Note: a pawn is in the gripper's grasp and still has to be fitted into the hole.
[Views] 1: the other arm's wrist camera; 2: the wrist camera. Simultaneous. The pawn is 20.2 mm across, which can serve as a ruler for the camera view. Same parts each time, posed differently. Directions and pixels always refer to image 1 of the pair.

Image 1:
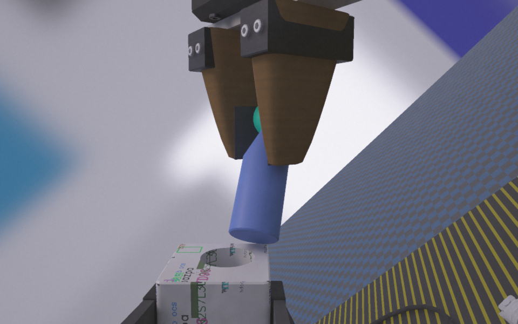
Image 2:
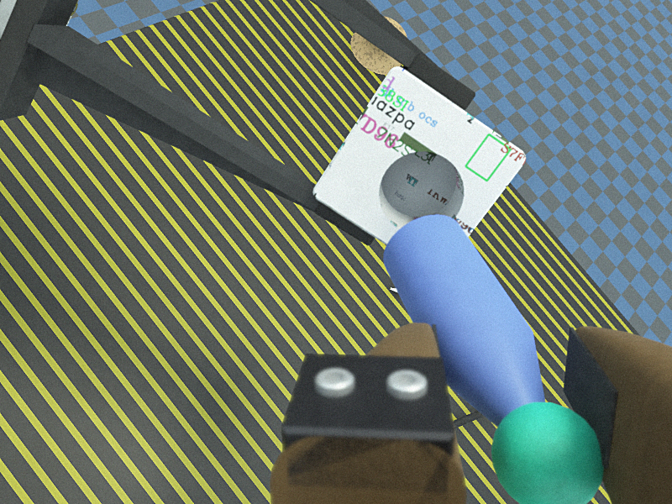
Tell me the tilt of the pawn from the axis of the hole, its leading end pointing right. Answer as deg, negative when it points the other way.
-10
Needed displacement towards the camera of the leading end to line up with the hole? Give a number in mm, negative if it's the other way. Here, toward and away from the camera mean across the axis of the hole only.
6.5
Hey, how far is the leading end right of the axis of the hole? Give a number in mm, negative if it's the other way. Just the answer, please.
10.0
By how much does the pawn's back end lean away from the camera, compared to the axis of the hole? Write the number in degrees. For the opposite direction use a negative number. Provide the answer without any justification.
32
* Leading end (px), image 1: (253, 237)

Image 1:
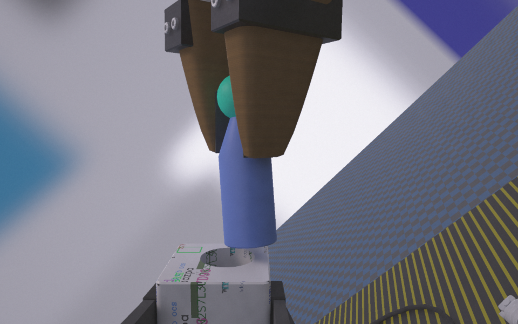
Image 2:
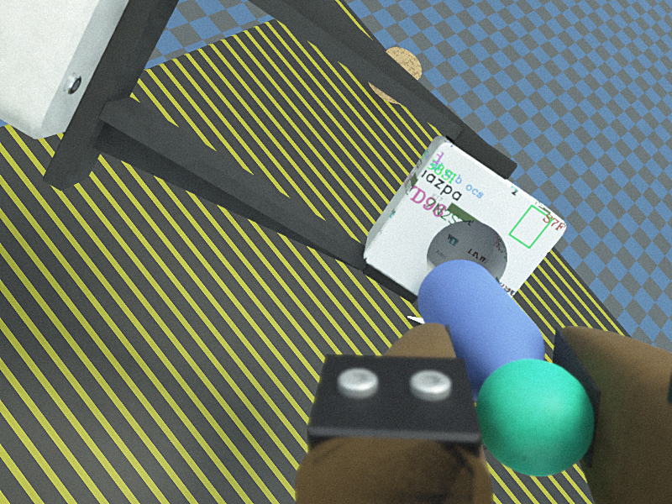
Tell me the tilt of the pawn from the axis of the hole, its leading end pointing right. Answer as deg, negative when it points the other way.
4
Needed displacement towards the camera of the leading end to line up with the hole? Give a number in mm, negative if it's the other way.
2.3
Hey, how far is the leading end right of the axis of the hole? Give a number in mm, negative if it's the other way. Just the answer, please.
8.8
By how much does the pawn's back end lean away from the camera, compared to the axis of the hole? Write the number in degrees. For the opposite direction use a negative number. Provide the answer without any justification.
6
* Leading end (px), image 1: (250, 242)
